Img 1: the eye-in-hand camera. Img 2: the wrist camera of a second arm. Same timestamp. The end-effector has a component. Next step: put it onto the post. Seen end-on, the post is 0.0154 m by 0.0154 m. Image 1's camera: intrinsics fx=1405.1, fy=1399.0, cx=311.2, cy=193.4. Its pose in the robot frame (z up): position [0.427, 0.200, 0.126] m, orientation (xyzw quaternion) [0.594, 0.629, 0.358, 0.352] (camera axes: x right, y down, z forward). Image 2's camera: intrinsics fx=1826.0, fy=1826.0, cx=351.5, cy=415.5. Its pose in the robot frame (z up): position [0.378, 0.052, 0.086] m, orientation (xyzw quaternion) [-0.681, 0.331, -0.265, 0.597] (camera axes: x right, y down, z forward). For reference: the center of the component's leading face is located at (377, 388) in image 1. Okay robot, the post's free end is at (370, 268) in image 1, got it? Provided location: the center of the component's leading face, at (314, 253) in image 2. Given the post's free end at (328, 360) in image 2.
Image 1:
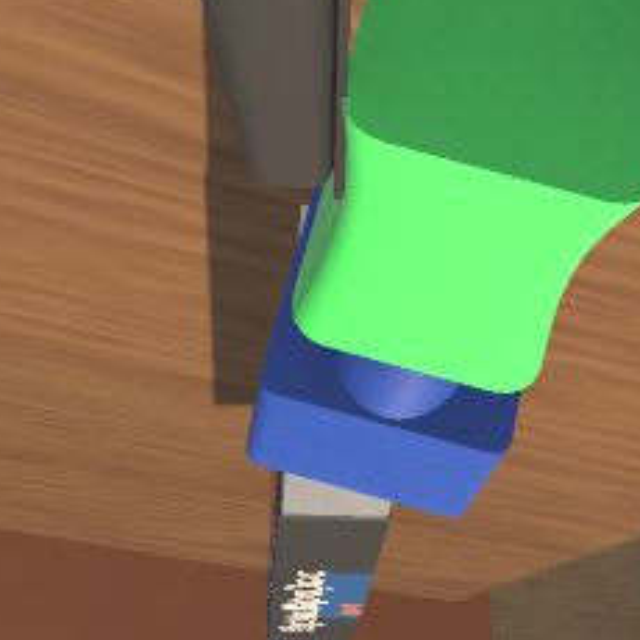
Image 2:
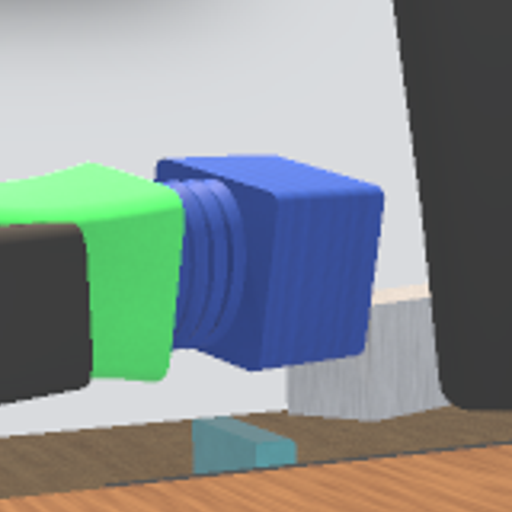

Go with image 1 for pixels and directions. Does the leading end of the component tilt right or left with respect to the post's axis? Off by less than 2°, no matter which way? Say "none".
Left
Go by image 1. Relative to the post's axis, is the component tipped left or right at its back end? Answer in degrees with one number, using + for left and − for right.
-4
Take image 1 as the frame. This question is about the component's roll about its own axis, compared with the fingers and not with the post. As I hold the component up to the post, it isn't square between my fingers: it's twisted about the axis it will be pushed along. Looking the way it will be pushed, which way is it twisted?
Clockwise
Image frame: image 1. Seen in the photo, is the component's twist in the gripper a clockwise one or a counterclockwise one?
It's a clockwise twist.
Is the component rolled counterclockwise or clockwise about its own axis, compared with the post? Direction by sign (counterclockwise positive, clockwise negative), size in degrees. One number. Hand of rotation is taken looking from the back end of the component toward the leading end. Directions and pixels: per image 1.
-13
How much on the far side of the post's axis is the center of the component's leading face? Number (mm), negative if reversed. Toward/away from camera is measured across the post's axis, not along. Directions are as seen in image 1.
-14
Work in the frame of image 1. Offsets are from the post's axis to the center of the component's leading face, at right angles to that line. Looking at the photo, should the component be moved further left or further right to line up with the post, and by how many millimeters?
Further left, 3 mm
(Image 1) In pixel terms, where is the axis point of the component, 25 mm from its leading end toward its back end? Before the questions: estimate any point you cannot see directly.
(420, 283)
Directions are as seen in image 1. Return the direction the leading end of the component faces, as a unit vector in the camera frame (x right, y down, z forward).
[-0.11, 0.49, 0.86]
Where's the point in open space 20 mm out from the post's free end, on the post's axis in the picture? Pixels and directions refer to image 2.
(225, 378)
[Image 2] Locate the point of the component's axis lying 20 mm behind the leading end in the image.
(202, 264)
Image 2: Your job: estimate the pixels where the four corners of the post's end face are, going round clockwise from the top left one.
(283, 302), (370, 305), (374, 421), (287, 413)
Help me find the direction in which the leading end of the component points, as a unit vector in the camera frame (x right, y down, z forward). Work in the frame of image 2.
[0.69, -0.13, 0.71]
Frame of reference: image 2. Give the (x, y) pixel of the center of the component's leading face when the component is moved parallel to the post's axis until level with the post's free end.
(321, 252)
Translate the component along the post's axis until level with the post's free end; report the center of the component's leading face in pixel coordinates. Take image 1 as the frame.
(375, 393)
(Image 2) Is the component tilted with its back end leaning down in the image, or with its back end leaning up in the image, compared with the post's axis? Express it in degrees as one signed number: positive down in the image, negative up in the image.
0
